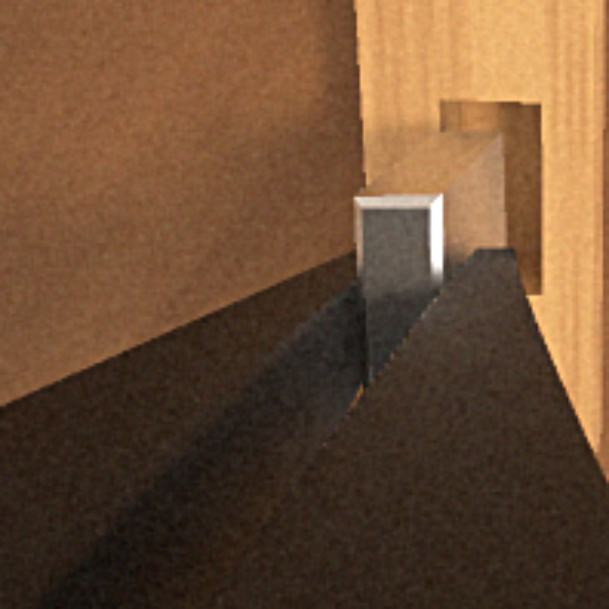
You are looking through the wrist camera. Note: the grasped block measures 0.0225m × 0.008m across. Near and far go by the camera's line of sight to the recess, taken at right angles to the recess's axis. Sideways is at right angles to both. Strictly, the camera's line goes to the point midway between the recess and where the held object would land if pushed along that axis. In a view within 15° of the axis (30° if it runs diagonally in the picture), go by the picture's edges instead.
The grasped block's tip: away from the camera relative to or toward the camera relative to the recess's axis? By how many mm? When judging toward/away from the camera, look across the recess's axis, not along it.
toward, 2 mm

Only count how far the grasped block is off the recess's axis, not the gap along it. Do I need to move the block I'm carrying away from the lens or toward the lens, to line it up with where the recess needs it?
I need to move it away from the lens.

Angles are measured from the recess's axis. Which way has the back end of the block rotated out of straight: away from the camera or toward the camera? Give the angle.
Toward the camera, 10°

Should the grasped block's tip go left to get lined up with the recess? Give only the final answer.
no

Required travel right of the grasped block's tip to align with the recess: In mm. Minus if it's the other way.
1

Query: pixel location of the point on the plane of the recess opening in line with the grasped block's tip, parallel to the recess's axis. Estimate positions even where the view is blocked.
(491, 182)

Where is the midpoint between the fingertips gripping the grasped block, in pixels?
(440, 272)

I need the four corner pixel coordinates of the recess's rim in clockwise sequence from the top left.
(438, 99), (541, 103), (543, 295), (445, 292)

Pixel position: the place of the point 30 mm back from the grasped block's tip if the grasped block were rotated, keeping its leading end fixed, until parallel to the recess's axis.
(417, 343)

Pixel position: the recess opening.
(492, 199)

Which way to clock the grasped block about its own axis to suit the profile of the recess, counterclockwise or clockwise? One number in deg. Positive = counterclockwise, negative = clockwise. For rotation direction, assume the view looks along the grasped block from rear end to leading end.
-2

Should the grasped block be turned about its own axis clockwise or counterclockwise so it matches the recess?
clockwise

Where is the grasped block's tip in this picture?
(474, 220)
